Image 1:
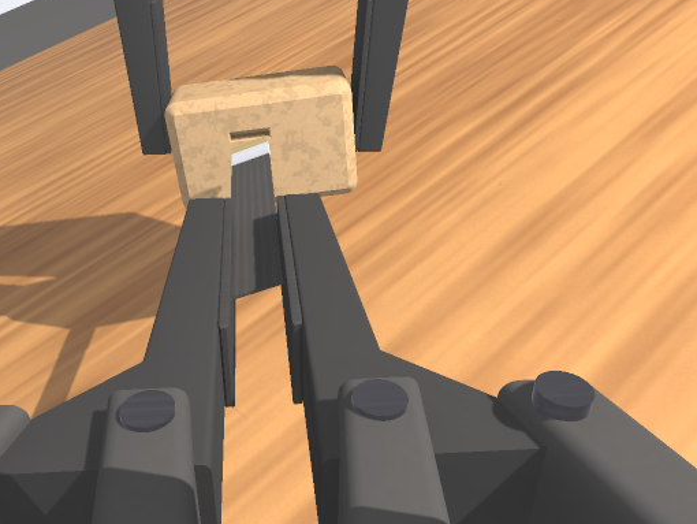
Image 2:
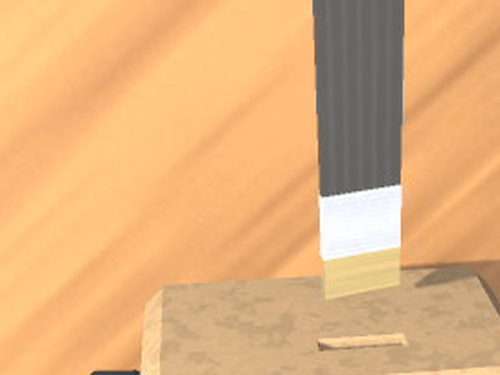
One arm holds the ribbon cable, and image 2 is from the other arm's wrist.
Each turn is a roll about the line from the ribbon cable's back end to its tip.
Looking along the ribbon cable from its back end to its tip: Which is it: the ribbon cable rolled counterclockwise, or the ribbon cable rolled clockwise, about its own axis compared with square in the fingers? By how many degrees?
counterclockwise, 18 degrees
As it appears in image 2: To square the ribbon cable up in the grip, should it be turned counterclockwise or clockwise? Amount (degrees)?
clockwise, 18 degrees
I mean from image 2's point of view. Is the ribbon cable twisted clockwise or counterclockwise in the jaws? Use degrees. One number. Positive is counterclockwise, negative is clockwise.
18
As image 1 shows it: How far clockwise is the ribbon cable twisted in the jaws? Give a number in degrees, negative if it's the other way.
-18
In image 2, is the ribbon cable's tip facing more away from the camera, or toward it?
away
